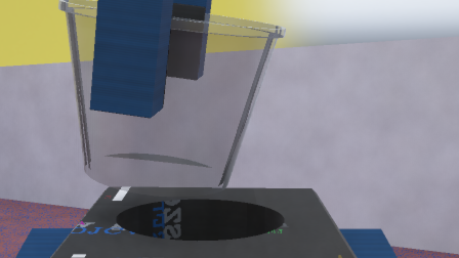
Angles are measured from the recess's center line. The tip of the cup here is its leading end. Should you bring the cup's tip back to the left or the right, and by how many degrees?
The right, 7°
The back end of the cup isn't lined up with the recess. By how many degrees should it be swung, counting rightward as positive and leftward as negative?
-7°
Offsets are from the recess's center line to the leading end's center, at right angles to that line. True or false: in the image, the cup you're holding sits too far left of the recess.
True
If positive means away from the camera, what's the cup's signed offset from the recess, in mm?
+4.0 mm
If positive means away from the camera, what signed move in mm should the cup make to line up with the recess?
-4.0 mm
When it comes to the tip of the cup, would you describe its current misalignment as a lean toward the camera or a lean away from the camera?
Away
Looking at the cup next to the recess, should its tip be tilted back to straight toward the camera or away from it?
Its tip should be tilted back toward the camera.
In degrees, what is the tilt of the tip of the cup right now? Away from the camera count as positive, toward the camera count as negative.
+5°
